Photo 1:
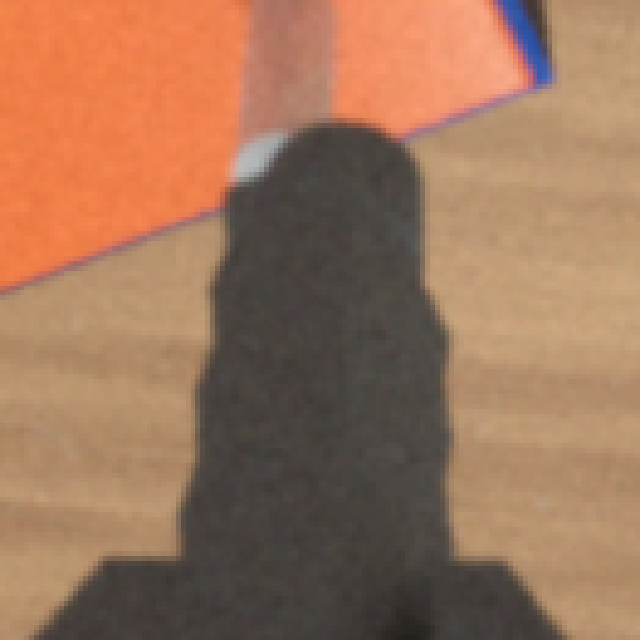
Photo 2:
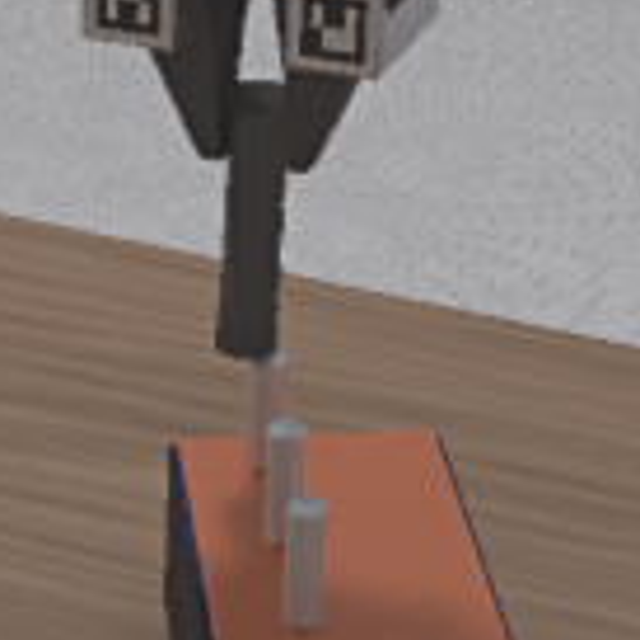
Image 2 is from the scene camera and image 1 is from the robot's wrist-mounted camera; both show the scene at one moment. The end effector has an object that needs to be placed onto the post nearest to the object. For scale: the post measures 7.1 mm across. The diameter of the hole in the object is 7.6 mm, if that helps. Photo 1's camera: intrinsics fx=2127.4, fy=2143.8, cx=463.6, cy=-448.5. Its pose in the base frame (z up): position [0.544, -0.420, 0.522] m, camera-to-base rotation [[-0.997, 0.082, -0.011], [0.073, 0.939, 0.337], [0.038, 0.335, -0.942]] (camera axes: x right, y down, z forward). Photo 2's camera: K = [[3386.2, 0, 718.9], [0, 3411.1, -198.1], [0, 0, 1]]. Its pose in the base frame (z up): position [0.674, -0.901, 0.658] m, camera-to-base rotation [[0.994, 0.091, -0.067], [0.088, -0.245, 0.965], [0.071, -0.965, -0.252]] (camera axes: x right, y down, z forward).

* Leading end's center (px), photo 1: (343, 186)
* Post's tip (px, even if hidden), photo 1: (281, 191)
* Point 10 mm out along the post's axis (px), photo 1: (274, 286)
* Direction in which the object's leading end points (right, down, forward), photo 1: [-0.02, -0.34, 0.94]
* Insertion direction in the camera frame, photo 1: [-0.04, -0.33, 0.94]
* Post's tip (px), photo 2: (269, 351)
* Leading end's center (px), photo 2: (245, 348)
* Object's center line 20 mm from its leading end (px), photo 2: (251, 246)
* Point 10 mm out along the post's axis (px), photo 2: (271, 300)
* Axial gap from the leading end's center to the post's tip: 0.3 mm
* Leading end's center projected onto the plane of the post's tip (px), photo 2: (245, 349)
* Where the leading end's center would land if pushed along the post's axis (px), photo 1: (343, 184)
